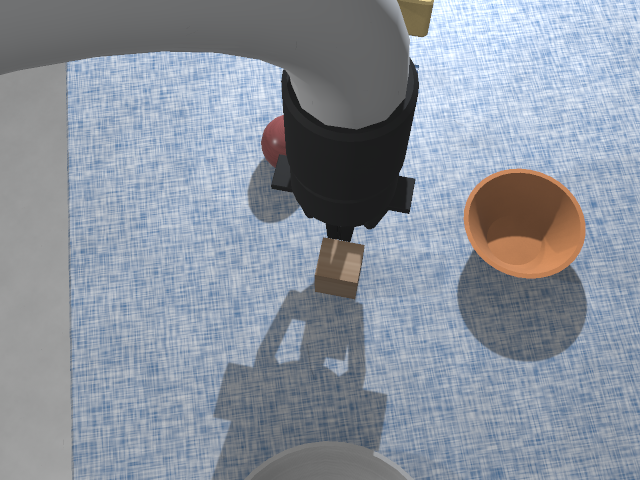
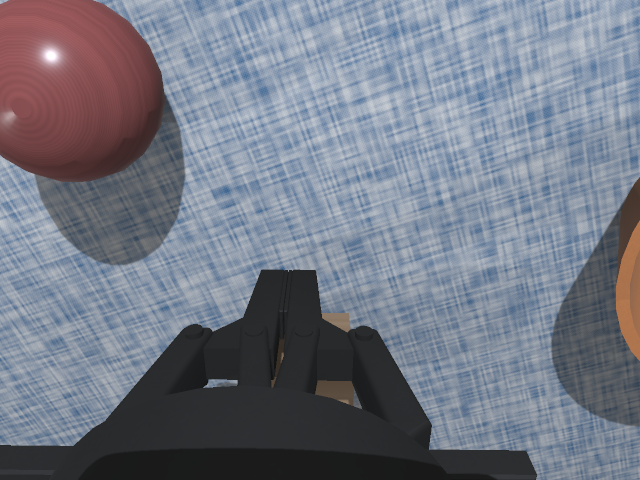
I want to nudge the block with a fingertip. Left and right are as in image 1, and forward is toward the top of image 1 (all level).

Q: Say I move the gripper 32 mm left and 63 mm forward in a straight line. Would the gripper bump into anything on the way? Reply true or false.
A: true
